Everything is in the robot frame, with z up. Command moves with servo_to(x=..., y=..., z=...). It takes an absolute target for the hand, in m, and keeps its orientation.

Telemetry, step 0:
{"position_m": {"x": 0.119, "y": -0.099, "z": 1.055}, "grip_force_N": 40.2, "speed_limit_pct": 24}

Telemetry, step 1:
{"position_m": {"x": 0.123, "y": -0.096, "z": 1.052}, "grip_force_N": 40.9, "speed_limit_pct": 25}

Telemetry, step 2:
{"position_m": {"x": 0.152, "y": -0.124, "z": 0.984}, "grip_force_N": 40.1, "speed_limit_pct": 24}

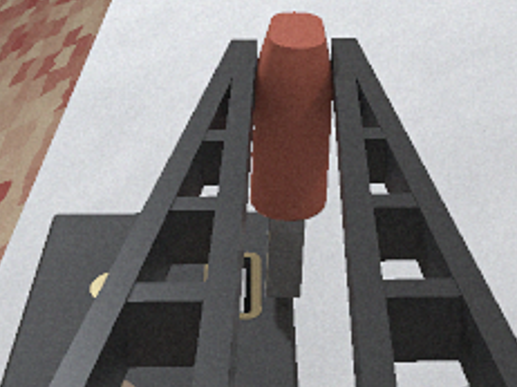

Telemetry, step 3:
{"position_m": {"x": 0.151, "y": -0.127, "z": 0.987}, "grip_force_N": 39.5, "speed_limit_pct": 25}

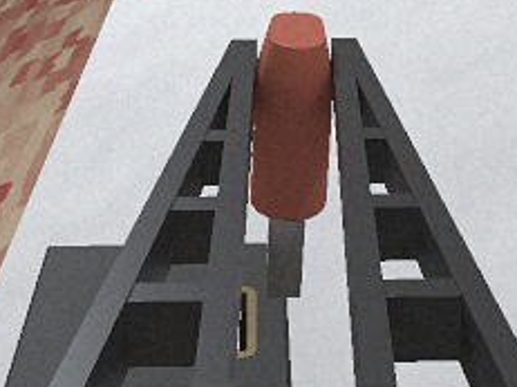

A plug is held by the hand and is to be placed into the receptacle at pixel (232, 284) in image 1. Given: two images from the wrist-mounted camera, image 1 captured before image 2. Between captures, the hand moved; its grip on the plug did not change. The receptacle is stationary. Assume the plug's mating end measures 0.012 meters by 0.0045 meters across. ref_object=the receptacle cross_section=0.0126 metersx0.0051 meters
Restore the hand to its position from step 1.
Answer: servo_to(x=0.123, y=-0.096, z=1.052)
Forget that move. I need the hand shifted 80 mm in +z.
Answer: servo_to(x=0.151, y=-0.127, z=1.067)
